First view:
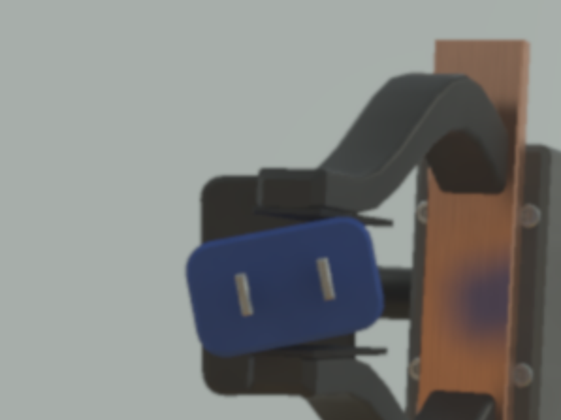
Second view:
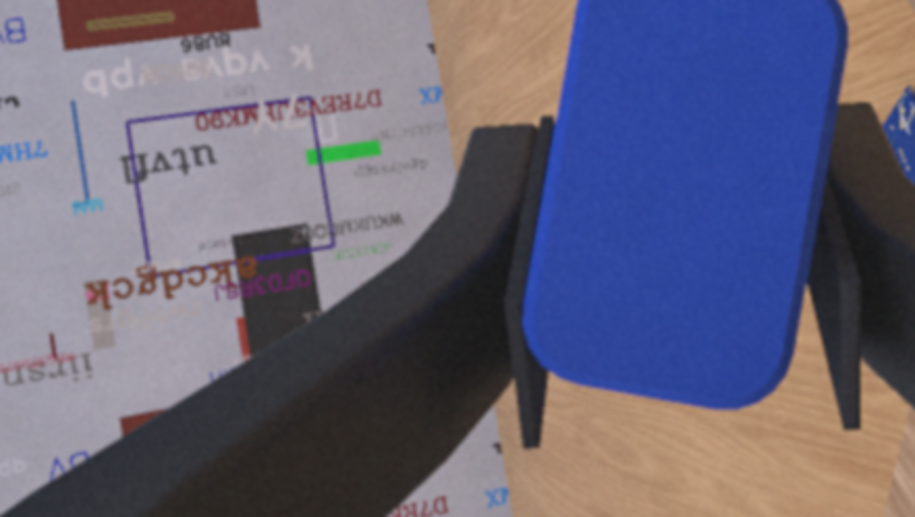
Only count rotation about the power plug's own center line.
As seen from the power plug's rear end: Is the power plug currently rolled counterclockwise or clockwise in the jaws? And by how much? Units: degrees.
14° clockwise
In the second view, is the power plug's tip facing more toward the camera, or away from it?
Away
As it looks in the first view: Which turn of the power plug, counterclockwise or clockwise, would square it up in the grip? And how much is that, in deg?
14° clockwise
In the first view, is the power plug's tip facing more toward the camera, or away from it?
Toward
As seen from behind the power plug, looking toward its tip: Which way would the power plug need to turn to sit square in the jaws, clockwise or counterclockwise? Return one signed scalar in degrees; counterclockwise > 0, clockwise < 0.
14
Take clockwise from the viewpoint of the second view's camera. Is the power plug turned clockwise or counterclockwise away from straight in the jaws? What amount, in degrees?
14° clockwise
